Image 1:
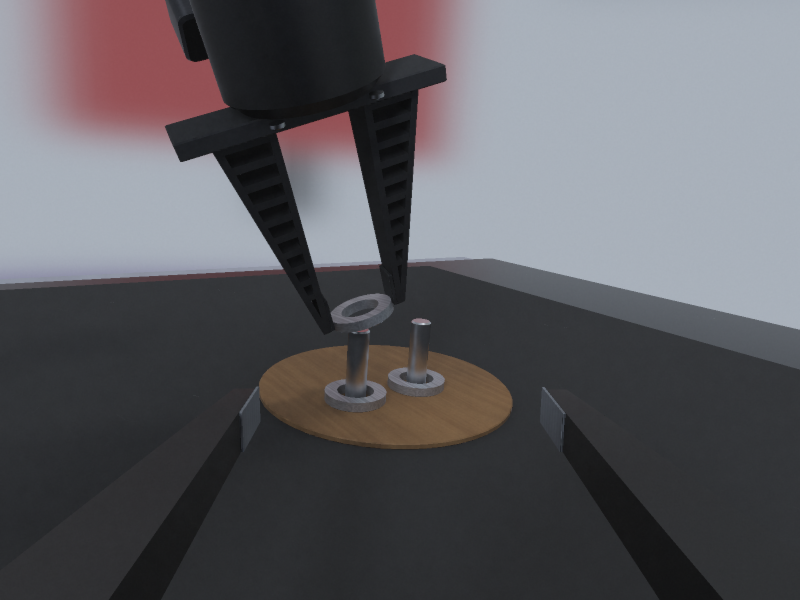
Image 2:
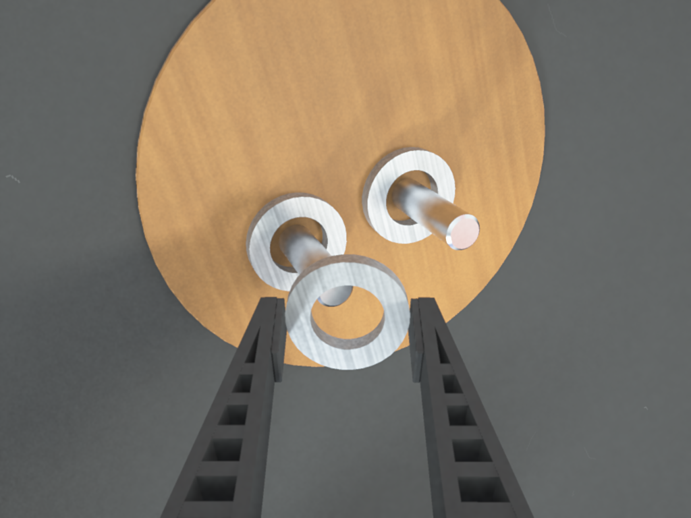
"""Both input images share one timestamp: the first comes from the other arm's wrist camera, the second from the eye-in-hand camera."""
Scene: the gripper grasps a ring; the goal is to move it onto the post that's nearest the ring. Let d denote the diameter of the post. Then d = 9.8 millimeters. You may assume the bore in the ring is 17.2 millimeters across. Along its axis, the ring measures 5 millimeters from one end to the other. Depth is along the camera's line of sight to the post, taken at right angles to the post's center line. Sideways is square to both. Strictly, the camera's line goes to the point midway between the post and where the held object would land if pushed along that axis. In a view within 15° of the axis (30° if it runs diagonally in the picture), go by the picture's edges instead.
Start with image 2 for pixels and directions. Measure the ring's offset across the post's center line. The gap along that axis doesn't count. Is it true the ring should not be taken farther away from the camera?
Yes
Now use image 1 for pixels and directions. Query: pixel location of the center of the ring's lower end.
[362, 317]
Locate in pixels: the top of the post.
[359, 329]
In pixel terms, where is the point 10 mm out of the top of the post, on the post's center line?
[360, 307]
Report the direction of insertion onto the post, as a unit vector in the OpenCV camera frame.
[-0.07, 0.97, 0.23]
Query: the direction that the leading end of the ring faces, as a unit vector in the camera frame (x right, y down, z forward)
[0.26, 0.89, 0.37]
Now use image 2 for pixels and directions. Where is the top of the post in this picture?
[335, 290]
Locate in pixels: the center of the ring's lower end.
[347, 308]
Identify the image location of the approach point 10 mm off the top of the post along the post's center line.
[350, 309]
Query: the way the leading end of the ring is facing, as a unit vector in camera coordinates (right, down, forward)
[0.00, -0.44, 0.90]
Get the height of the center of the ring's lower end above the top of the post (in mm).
6 mm
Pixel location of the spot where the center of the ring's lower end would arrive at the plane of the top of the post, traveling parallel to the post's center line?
[338, 296]
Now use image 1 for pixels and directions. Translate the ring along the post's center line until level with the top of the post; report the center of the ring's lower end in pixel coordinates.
[362, 330]
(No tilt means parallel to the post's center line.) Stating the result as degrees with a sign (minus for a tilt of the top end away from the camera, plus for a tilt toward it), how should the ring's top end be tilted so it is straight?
-9°
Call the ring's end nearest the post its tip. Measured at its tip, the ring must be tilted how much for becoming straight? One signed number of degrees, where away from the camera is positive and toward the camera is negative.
-9°
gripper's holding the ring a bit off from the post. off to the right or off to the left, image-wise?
to the right
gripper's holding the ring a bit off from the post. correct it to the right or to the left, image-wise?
to the left
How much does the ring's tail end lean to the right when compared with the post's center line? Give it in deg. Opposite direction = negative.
-20
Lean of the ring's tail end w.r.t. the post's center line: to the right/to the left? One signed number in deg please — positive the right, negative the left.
-20
